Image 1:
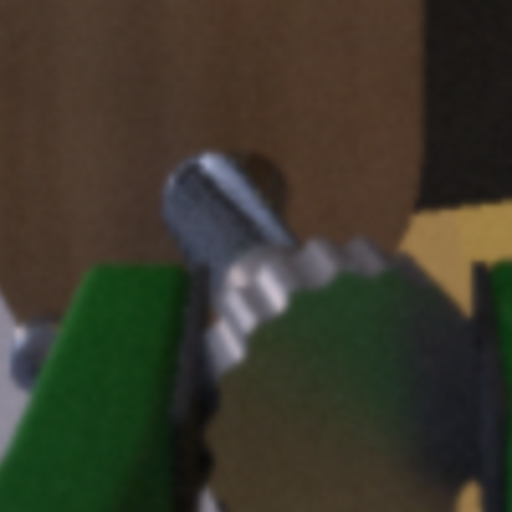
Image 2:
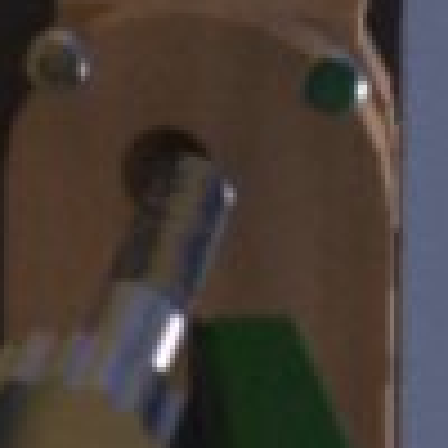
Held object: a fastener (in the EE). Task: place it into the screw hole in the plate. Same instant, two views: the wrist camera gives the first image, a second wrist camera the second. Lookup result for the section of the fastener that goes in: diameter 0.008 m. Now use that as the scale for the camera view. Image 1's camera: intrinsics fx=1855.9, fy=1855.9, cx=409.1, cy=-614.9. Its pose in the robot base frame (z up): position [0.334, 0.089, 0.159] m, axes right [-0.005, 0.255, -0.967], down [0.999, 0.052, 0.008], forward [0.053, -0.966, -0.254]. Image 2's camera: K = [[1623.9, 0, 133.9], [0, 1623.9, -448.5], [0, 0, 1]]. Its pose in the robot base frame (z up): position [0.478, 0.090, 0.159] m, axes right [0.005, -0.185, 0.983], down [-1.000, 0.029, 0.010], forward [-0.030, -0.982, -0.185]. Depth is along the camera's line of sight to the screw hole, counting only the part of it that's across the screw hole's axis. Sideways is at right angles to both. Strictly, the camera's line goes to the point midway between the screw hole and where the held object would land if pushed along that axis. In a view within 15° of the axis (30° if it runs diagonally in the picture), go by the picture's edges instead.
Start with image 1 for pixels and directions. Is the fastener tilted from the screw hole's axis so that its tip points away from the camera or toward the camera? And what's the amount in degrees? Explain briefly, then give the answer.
Tip at (206, 199)
30 mm back along its center line: (302, 346)
If it were straight, that would be at (271, 406)
The difference has a component of 39.8 px toward the camera
At about 13.46 px/mm, that's 39.8 / 13.46 = 3.0 mm
Its rear end leans asin(3.0 / 30) = 6° that way, so its tip points away from the camera
So: away, 6°
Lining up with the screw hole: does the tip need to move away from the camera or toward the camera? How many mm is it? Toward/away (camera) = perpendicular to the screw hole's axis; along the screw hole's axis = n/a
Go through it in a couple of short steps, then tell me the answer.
Image 1: tip at (206, 199), screw hole at (235, 204)
Image 2: tip at (192, 190), screw hole at (167, 174)
Let g be the gap along the axis, d the offset away from image 1's camera, and s the offset to the right in image 1
s ≈ -2.1 mm
In image 1 it looks -1.3 mm out along the axis: 0.47 g + 0.88 d + 0.01 s = -1.3
In image 2 it looks 0.4 mm out along the axis: 0.41 g - 0.71 d + 0.57 s = 0.4
Solving: g = 0.7 mm, d = -1.8 mm
So: away, 1.8 mm
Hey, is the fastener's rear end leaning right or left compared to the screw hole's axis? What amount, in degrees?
right, 6°
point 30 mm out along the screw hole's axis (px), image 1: (306, 410)
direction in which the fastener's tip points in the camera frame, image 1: [-0.32, 0.07, 0.94]
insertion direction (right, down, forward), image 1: [-0.25, -0.05, 0.97]
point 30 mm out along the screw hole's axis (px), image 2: (105, 327)
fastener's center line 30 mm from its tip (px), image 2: (108, 389)
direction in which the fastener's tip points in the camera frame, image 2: [0.26, -0.15, 0.95]
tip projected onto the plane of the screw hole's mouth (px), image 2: (193, 187)
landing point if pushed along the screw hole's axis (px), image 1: (205, 195)
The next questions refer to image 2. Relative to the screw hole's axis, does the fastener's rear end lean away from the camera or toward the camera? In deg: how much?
away, 8°
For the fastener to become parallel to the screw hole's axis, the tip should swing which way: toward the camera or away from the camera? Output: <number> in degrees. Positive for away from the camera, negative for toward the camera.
8
